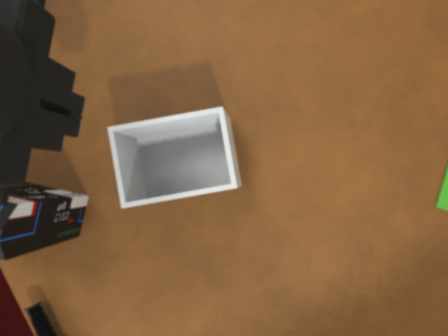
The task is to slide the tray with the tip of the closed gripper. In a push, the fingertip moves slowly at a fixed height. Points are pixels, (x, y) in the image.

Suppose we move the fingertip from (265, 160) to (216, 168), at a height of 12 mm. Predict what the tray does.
It slides, and turns clockwise by about 20° (seen from above).
